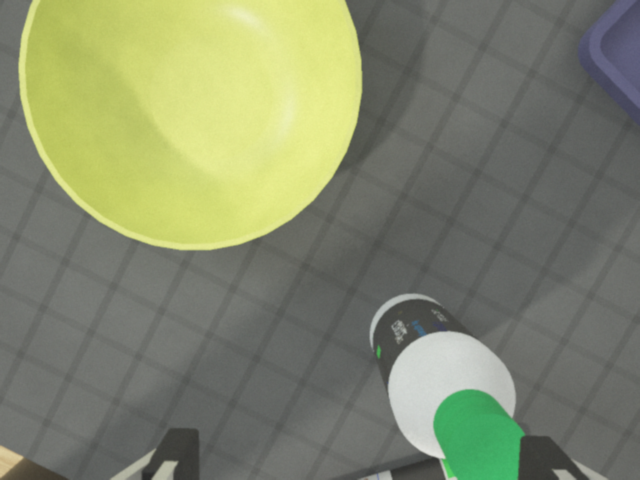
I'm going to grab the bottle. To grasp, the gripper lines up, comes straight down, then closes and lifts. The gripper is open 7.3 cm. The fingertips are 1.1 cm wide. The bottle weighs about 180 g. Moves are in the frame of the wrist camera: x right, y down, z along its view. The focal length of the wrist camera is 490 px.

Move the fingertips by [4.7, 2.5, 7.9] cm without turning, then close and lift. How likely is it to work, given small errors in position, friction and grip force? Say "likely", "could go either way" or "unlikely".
likely

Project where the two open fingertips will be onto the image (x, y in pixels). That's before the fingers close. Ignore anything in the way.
[369, 430] and [556, 434]

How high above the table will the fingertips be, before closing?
11.9 cm

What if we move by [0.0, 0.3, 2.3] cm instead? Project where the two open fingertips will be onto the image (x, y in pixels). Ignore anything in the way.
[220, 430] and [484, 436]
